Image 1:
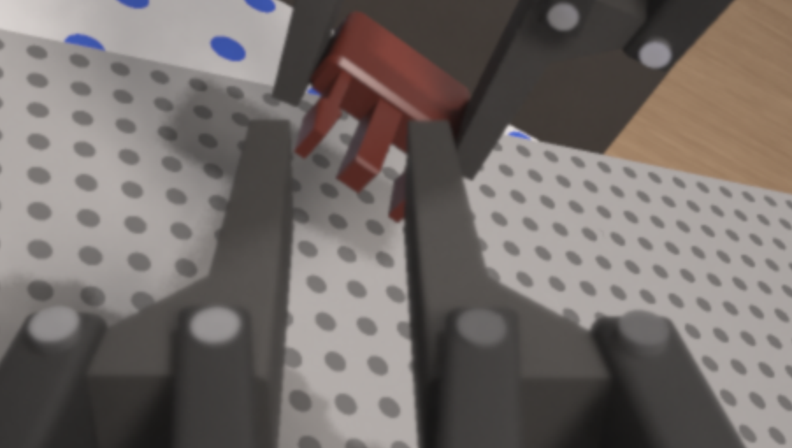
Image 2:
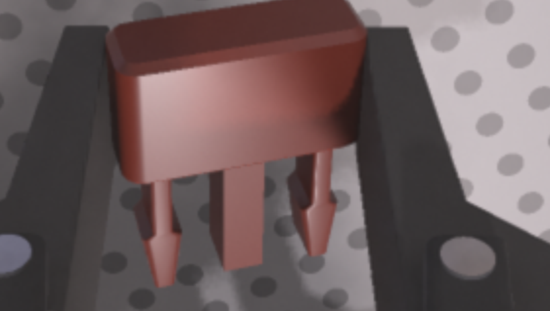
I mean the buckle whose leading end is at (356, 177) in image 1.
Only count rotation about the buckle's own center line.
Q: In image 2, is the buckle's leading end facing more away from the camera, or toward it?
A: away

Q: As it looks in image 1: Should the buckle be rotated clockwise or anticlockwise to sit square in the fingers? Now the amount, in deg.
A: 15.9° anticlockwise

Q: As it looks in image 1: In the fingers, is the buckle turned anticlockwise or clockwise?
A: clockwise

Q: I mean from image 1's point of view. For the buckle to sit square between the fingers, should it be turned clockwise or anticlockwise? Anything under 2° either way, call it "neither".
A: anticlockwise
